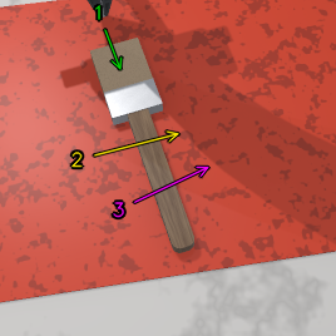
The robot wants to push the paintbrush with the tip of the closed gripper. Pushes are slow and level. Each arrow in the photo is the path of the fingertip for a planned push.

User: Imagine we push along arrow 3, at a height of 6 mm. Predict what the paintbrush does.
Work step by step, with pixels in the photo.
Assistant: The push goes from [134, 202] to [207, 167].
In the photo, it goes mostly right.
The center of mass is at [140, 121].
The push's line passes below the center of mass.
Pushing right, below the center of mass, turns it counterclockwise.
Answer: It slides, and turns counterclockwise by about 30° (seen from above).
